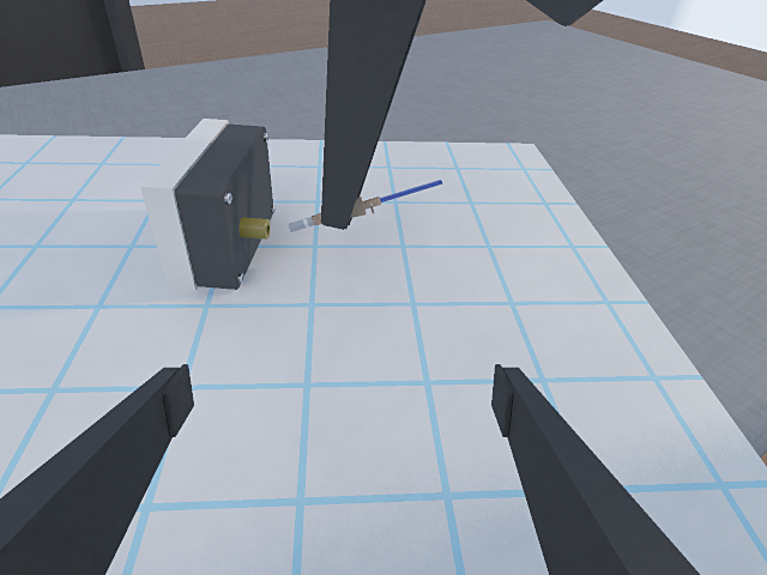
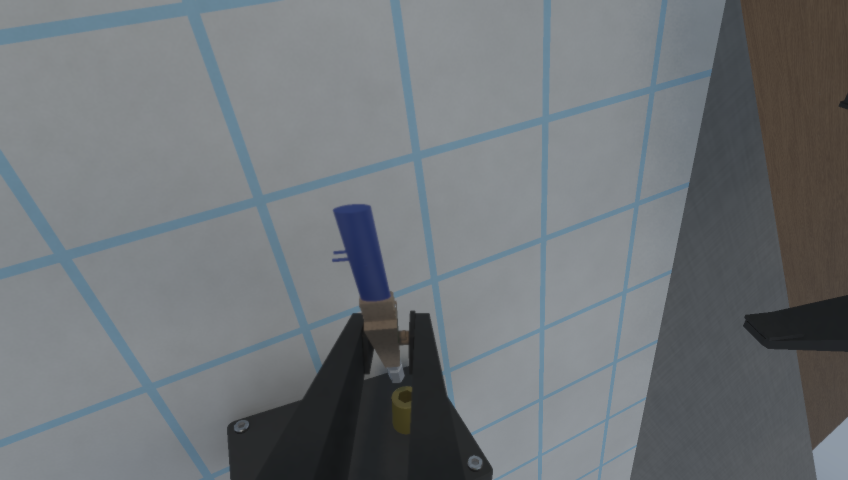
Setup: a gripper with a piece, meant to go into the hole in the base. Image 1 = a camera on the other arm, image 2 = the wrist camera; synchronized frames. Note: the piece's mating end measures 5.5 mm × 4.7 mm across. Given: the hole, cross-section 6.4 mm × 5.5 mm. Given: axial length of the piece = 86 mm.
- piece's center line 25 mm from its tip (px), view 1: (333, 214)
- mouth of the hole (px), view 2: (406, 396)

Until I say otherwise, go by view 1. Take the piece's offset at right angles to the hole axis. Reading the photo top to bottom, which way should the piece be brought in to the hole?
Toward the bottom

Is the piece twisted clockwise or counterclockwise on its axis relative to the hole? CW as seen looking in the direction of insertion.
clockwise

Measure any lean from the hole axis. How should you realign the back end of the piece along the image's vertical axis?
Tilt it down

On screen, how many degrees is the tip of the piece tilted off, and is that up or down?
21.2°, down
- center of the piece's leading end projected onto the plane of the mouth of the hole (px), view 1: (269, 226)
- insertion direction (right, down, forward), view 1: [-1.00, -0.08, 0.03]
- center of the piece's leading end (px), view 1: (289, 227)
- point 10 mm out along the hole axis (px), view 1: (286, 230)
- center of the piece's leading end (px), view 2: (397, 376)
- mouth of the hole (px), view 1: (268, 229)
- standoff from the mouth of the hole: 11.2 mm

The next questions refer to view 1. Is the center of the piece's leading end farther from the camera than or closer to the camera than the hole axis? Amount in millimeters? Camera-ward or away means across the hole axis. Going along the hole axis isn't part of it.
2.7 mm farther

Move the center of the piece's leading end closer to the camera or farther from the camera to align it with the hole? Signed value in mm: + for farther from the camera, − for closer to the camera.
-2.7
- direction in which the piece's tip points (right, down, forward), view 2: [0.07, 0.65, 0.75]
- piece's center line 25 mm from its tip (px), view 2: (388, 343)
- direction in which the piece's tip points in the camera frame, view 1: [-0.96, 0.28, 0.05]
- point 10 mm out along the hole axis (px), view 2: (405, 376)
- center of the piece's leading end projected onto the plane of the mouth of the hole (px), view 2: (397, 399)
